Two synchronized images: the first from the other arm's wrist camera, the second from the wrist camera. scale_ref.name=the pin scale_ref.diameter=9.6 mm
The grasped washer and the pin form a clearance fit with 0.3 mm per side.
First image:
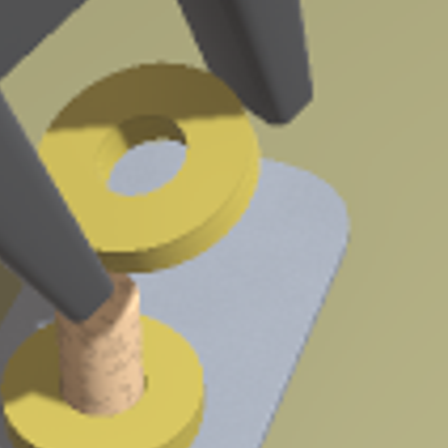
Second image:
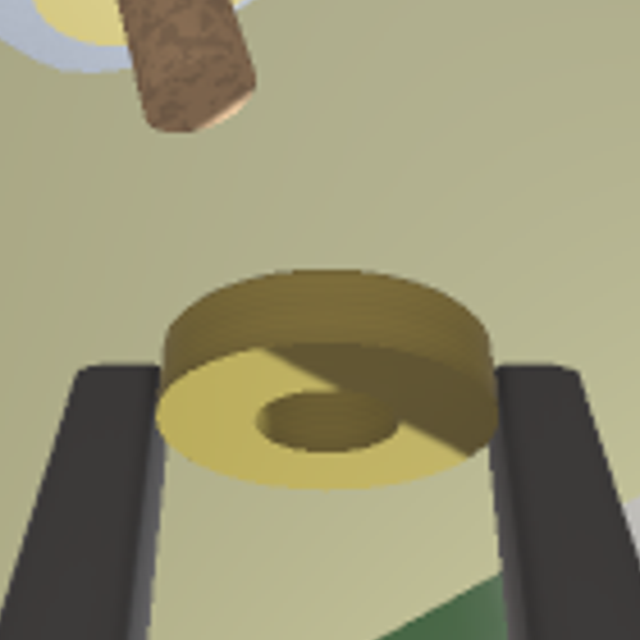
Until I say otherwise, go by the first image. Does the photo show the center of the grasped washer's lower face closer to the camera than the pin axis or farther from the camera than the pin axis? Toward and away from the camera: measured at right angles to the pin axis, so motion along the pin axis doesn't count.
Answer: Closer
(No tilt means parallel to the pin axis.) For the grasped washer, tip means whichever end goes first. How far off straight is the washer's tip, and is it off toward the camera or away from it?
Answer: 12°, away from the camera
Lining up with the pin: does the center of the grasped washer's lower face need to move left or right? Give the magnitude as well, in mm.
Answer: 6.9 mm left
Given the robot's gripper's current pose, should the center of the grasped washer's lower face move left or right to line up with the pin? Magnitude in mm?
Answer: 6.9 mm left
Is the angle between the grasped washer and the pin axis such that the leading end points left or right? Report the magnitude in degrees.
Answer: 16 deg right
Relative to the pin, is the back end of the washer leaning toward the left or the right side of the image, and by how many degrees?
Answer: Toward the left side, 16 degrees
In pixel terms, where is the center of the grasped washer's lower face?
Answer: [153, 178]
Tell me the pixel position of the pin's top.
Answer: [96, 296]
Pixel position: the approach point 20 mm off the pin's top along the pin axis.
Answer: [87, 162]
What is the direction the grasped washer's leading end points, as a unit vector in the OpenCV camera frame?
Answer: [0.25, 0.58, 0.78]
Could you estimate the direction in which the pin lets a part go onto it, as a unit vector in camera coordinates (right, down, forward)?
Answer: [0.00, 0.76, 0.65]
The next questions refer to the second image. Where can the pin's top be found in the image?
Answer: [201, 95]
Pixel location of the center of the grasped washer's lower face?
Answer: [327, 349]
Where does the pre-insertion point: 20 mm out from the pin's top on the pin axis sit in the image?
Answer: [273, 351]
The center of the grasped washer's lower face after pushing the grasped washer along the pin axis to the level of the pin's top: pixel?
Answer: [253, 118]
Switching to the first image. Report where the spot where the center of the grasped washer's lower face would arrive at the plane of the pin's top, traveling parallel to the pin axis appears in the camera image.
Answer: [158, 304]
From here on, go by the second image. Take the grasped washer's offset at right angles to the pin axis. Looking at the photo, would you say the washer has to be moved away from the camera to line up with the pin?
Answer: No
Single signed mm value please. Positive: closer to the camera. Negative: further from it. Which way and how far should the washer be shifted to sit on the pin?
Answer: 6.2
